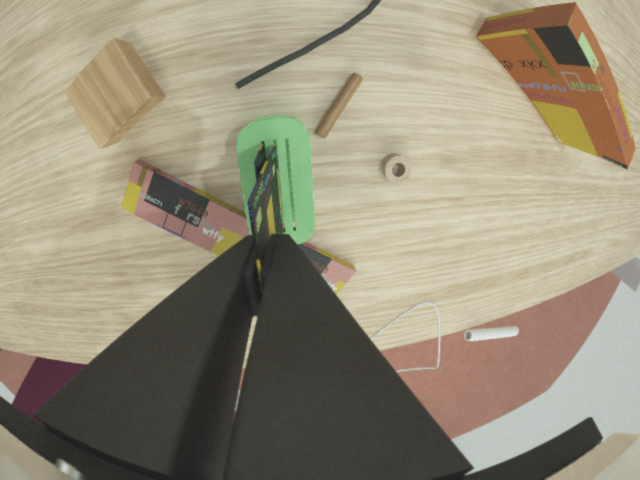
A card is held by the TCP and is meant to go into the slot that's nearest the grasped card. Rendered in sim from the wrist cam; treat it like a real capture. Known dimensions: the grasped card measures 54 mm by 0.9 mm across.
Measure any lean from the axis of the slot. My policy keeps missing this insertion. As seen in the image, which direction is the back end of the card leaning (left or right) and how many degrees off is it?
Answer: Left, 4 degrees
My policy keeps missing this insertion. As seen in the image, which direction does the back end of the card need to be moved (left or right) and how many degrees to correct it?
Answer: Right, 4 degrees
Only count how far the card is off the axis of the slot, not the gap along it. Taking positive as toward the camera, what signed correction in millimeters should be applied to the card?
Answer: +2 mm
